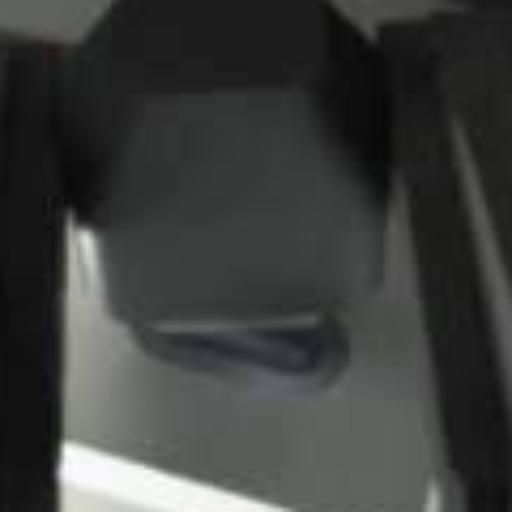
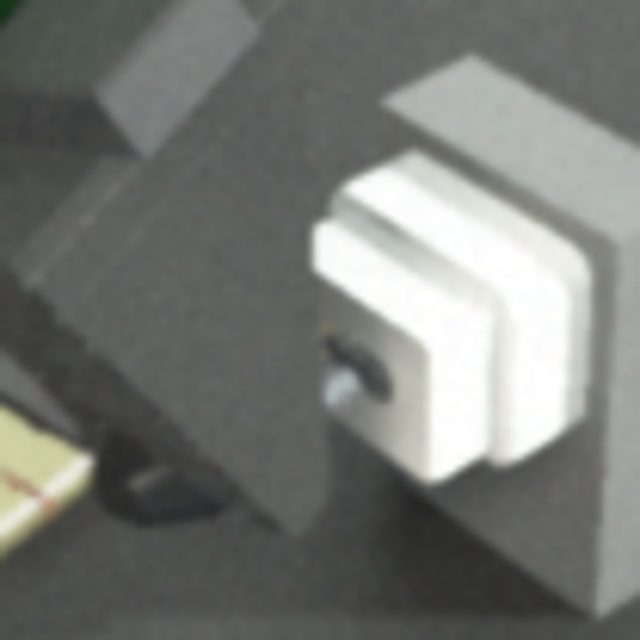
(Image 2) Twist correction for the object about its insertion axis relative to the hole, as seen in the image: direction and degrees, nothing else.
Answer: clockwise 21°
